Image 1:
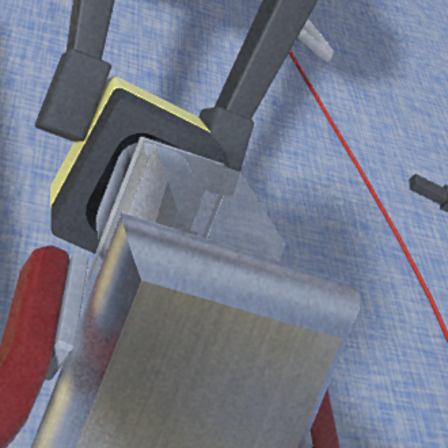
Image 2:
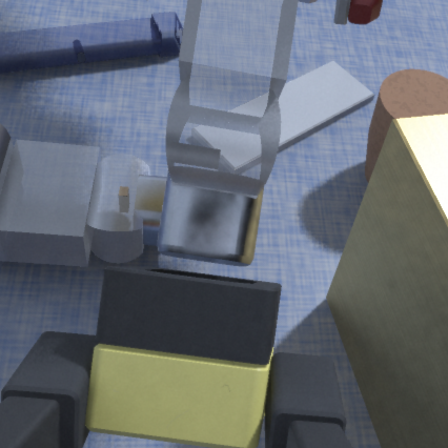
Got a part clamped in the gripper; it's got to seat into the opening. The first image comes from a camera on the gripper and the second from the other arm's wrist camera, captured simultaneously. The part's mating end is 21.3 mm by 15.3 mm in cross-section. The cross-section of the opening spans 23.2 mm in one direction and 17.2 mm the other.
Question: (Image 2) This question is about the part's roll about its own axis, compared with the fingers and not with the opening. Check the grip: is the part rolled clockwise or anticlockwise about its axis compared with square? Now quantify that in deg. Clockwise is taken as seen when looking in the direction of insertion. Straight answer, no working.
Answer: 8° anticlockwise
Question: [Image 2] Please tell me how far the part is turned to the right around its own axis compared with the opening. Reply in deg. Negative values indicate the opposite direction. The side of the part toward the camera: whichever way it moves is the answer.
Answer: 8
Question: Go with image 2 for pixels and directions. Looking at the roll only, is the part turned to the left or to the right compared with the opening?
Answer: right
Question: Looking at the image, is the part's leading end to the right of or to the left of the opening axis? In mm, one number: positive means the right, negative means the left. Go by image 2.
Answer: -0.3
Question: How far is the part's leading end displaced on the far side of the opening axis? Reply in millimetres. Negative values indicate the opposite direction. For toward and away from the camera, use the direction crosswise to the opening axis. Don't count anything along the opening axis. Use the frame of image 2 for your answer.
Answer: -0.5
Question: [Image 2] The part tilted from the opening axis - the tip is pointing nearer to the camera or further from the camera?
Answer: nearer
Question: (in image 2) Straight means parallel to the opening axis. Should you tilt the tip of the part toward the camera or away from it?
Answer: away
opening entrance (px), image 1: (139, 190)
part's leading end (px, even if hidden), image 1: (143, 194)
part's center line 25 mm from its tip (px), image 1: (158, 253)
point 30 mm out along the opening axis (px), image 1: (162, 256)
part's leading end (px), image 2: (204, 259)
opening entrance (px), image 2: (204, 276)
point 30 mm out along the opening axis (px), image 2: (227, 97)
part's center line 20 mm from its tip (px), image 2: (221, 141)
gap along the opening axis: 2.8 mm
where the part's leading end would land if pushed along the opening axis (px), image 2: (202, 275)
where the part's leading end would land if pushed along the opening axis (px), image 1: (141, 189)
